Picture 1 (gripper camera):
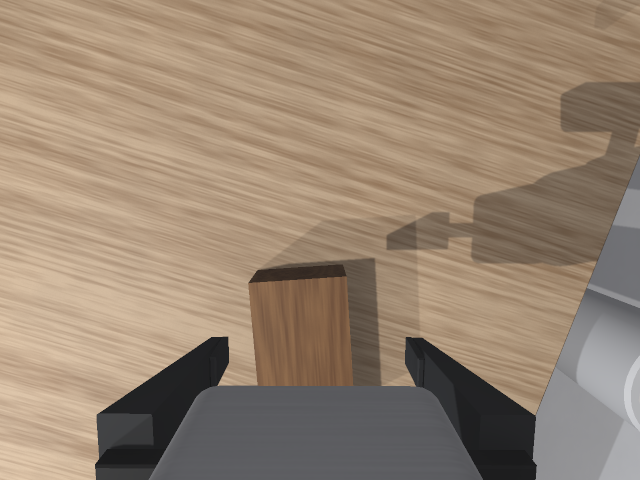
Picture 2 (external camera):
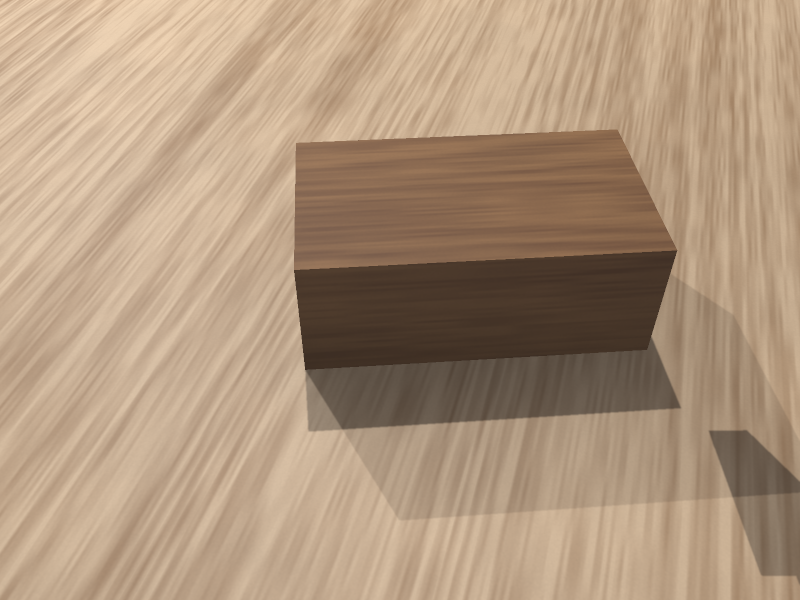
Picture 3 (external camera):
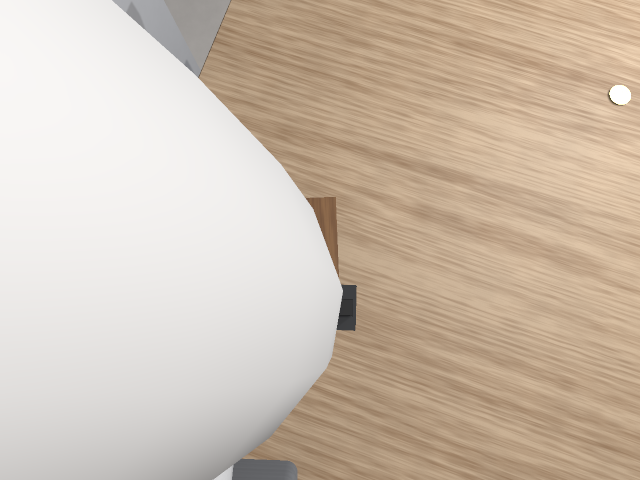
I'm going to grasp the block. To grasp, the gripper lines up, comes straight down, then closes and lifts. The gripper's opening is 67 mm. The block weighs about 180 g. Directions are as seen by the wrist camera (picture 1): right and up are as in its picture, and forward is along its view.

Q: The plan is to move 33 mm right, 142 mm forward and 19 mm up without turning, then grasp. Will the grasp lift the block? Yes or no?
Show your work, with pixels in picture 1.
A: Open fingertips: (317, 271) and (409, 272)
Their height above the table: 15 mm
Way in: a finger hits the block at (314, 287).
Answer: No
